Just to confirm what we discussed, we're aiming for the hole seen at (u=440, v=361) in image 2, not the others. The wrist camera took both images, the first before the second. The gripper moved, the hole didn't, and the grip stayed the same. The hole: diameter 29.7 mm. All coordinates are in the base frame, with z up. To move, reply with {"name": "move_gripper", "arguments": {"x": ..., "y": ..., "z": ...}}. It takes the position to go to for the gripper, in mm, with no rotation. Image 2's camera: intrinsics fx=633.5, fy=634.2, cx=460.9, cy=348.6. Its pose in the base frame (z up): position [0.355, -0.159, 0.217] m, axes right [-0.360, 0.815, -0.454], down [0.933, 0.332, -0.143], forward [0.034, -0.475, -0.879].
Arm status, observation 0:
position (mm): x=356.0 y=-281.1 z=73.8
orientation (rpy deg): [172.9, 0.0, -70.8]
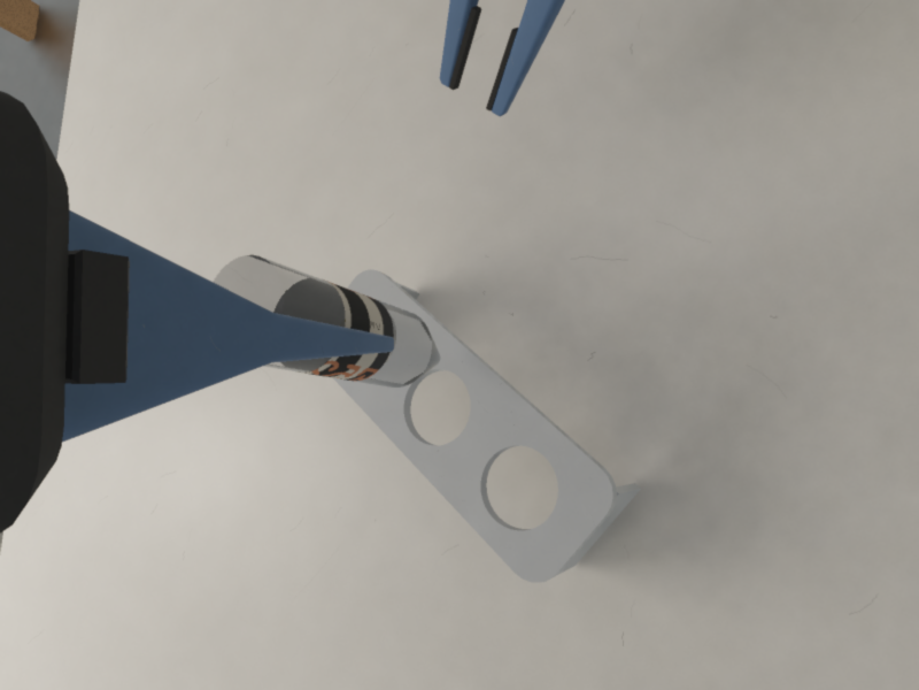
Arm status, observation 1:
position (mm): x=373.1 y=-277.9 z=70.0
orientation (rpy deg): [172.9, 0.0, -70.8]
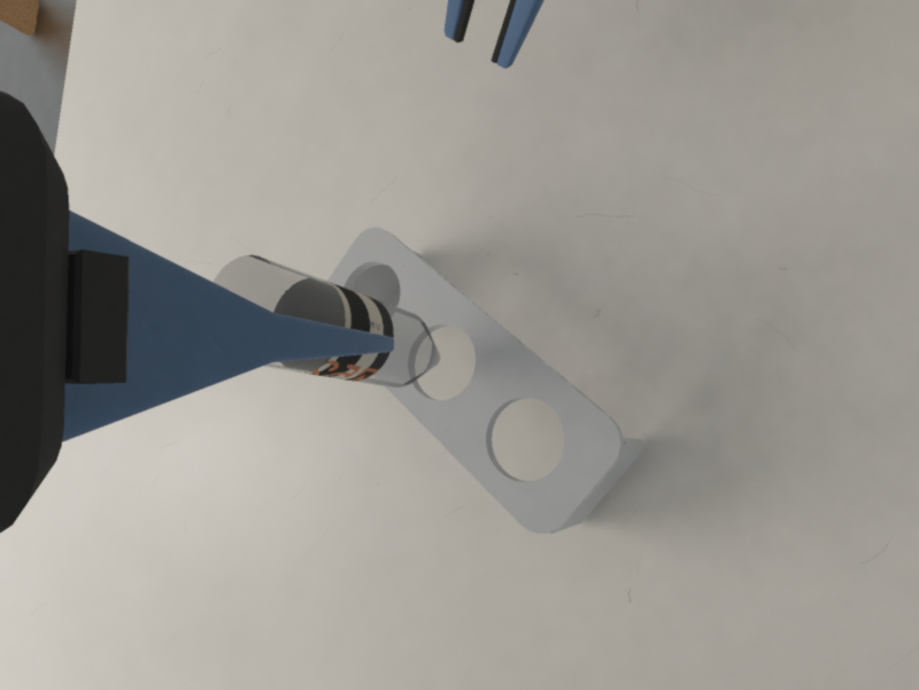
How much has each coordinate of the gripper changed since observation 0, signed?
x=17.1 y=3.2 z=-3.8

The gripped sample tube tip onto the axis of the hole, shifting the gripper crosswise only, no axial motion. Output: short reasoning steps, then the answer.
Now at x=373.1 y=-277.9 z=70.0
Move by x=0.6 y=-0.4 z=0.0
x: 373.1 + 0.6 = 373.7
y: -277.9 - 0.4 = -278.3
z: 70.0 + 0.0 = 70.0
Answer: {"name": "move_gripper", "arguments": {"x": 373.7, "y": -278.3, "z": 70.0}}

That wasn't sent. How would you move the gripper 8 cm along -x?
{"name": "move_gripper", "arguments": {"x": 293.1, "y": -277.9, "z": 70.0}}
